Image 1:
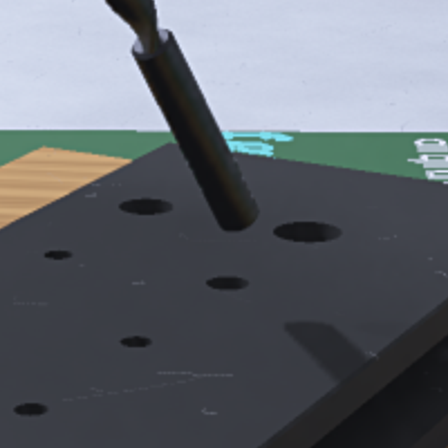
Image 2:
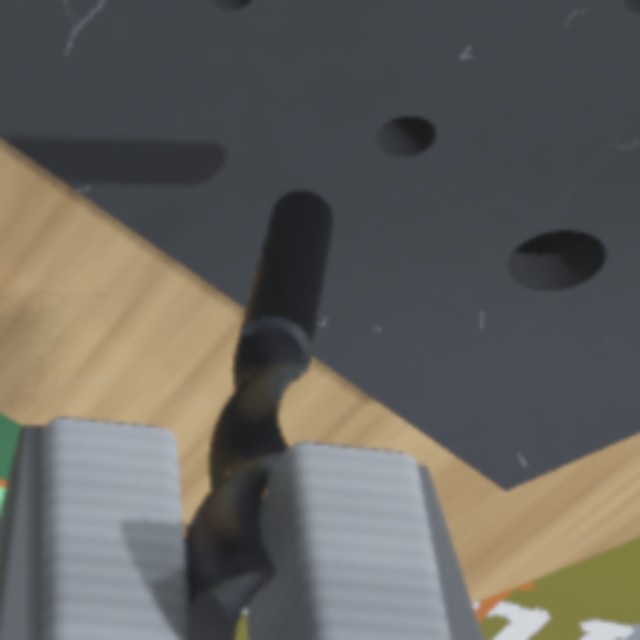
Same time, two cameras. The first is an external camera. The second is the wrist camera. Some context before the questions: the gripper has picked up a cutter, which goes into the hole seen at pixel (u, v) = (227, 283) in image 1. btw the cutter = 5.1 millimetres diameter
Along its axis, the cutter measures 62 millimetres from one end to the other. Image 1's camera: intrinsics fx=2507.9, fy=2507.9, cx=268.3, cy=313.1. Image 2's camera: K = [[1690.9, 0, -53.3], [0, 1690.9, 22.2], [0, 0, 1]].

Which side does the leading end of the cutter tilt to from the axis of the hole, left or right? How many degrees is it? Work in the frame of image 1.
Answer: Right, 22°
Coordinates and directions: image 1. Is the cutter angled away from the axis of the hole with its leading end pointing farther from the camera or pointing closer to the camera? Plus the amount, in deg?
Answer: Farther, 23°
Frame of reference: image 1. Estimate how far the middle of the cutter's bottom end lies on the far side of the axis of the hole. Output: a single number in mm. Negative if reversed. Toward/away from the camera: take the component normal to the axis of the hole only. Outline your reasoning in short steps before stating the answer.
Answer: Image 1: leading end at (240, 219), hole at (227, 283)
Image 2: leading end at (302, 217), hole at (406, 136)
Let g be the gap along the axis, d the offset away from image 1's camera, and s the offset to the right in image 1
s ≈ 1.4 mm
In image 1 it looks 7.5 mm out along the axis: 0.95 g + 0.32 d = 7.5
In image 2 it looks -9.6 mm across the axis (right is positive): 0.8 d - 0.6 s = -9.6
Solving: g = 11.6 mm, d = -11.0 mm
Answer: -11.0
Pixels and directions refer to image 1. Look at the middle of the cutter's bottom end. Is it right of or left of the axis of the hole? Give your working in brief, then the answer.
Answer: Leading end at (240, 219), hole at (227, 283)
Gap along the axis ≈ 11.5 mm
Pushed straight in, it lands at (239, 312)
Its miss has a component of 11.8 px right
Scale that way ≈ 8.28 px/mm
Offset = 11.8 / 8.28 = 1.4 mm
Answer: Right
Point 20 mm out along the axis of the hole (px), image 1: (229, 125)
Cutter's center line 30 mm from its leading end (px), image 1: (142, 24)
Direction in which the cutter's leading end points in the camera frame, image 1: [0.35, 0.69, 0.64]
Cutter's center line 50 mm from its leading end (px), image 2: (237, 520)
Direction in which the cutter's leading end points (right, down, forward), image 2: [0.27, -0.23, 0.94]
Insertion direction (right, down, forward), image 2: [0.04, -0.68, 0.74]
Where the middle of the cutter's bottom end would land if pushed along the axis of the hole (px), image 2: (287, 117)
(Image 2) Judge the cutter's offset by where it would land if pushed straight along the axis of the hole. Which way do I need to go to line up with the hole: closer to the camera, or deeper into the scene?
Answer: Deeper into the scene.
